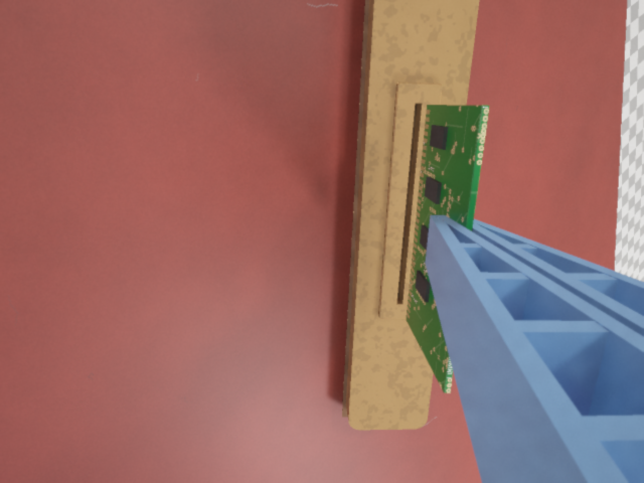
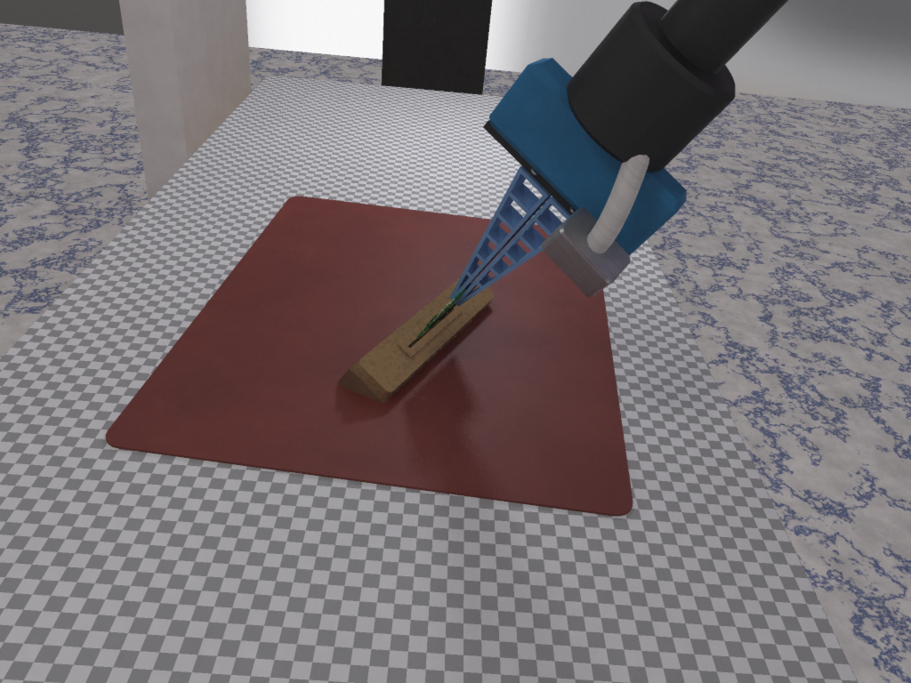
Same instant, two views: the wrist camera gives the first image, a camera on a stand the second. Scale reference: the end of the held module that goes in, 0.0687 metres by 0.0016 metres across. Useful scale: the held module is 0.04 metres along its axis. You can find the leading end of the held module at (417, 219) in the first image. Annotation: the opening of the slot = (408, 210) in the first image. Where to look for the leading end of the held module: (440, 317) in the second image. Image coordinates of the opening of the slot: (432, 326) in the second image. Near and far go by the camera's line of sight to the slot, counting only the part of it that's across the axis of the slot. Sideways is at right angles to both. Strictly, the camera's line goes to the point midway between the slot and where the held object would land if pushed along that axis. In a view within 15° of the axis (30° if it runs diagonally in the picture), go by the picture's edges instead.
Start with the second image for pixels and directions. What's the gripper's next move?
It's lined up and straight, so push it straight in.
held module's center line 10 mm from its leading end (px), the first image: (427, 228)
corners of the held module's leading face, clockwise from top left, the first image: (426, 109), (431, 109), (410, 316), (406, 316)
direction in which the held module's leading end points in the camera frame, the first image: [-0.06, -0.29, 0.95]
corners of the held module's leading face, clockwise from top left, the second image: (417, 336), (460, 299), (461, 300), (419, 337)
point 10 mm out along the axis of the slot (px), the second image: (438, 319)
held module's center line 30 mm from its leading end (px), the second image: (461, 294)
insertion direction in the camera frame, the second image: [-0.53, 0.55, 0.65]
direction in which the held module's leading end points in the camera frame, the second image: [-0.53, 0.54, 0.65]
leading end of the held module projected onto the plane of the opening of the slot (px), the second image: (432, 326)
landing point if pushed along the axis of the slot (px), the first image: (408, 210)
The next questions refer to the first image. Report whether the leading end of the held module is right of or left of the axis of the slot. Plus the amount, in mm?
0.0 mm
